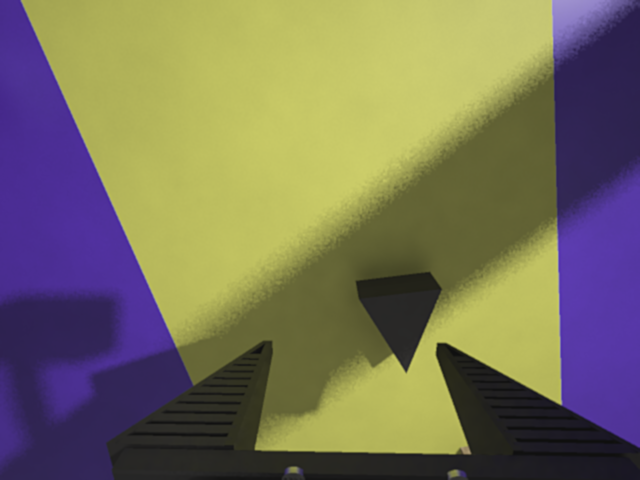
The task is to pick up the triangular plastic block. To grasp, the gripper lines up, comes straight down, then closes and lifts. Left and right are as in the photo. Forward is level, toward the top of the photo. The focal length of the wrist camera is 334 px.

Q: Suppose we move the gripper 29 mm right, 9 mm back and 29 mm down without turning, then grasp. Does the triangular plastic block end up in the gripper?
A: No

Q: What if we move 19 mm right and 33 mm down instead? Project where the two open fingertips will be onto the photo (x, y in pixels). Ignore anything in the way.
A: [324, 304] and [456, 306]

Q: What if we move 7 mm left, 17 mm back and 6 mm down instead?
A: [260, 371] and [410, 373]

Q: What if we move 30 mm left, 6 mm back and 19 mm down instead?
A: [213, 329] and [353, 331]
